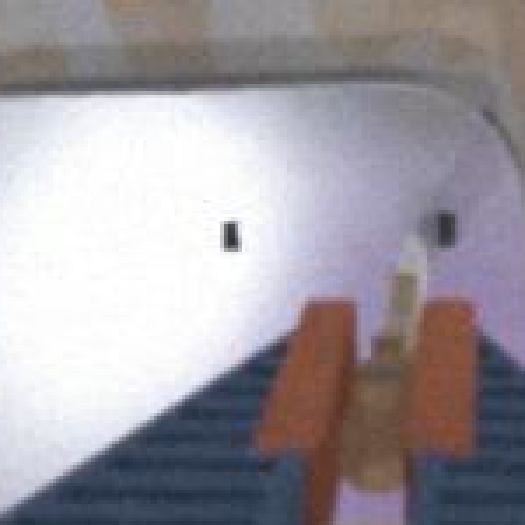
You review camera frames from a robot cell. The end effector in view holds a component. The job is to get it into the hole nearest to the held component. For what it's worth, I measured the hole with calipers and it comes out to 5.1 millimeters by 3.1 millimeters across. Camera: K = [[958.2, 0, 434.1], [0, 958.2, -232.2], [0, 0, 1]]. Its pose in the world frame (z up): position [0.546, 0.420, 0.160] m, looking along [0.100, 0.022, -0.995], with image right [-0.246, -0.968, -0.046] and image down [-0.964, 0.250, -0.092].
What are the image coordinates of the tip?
[419, 251]
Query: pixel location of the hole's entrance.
[446, 229]
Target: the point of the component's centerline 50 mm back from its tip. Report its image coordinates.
[384, 409]
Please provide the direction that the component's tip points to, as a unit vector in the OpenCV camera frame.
[0.05, 0.19, 0.98]
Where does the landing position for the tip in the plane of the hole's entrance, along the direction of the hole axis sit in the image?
[419, 250]
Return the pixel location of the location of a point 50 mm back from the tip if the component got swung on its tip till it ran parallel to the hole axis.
[386, 467]
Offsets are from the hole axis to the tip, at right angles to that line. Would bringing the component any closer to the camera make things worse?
No
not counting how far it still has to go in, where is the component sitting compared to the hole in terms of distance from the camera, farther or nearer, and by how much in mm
farther, 3 mm
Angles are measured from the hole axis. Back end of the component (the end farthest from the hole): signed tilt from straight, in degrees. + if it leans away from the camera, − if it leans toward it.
-6°
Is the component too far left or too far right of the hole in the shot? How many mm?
Left, 4 mm
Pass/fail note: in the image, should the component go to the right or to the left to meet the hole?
To the right
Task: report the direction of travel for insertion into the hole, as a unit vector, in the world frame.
[0.00, 0.00, -1.00]
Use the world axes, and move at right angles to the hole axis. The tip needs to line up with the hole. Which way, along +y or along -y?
-y
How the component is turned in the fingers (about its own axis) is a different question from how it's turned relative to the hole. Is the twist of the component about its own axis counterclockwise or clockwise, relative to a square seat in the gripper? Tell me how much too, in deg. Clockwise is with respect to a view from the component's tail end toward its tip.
0 degrees
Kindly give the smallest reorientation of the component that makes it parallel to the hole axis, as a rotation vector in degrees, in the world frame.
[-1, -6, 0]
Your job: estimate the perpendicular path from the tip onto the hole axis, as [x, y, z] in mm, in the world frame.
[1.9, -4.6, 0.0]
